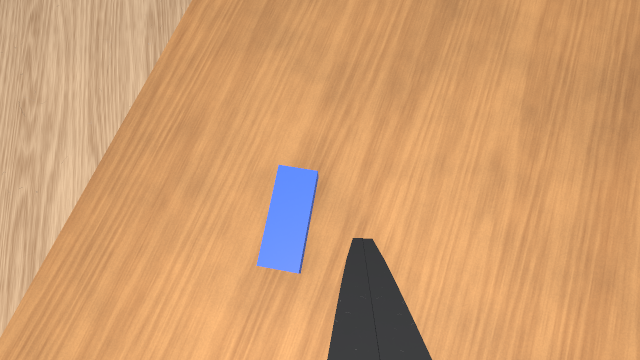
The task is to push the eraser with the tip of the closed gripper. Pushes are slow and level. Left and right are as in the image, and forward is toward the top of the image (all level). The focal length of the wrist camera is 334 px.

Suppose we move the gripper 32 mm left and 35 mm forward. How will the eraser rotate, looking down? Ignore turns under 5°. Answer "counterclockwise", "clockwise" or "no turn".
counterclockwise

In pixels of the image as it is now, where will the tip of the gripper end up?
(297, 182)

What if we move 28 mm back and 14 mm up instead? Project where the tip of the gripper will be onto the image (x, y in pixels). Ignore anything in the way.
(366, 317)

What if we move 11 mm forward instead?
(360, 228)

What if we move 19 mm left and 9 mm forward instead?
(323, 232)

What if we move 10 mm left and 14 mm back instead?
(340, 280)
